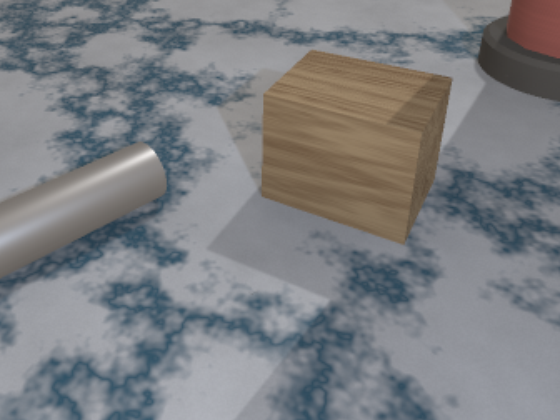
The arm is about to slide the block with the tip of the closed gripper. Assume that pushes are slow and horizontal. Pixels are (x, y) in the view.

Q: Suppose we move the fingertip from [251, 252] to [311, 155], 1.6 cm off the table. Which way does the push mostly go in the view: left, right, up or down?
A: up

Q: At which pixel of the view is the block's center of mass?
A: [353, 139]

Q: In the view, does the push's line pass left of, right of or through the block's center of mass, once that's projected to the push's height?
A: Left of it

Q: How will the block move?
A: It slides, and turns clockwise by about 30° (seen from above).
